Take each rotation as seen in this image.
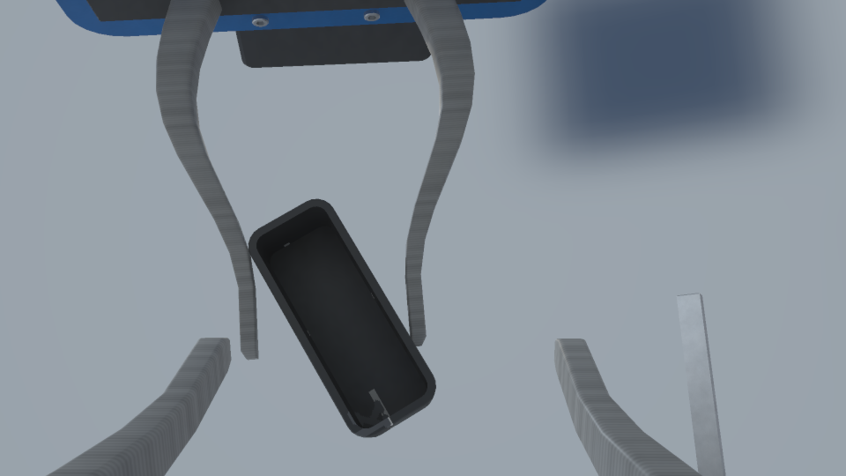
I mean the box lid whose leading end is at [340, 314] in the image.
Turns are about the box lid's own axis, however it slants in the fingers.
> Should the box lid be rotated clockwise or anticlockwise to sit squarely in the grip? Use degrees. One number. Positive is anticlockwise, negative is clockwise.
-26
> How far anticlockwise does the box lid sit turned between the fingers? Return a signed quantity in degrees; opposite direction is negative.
+26
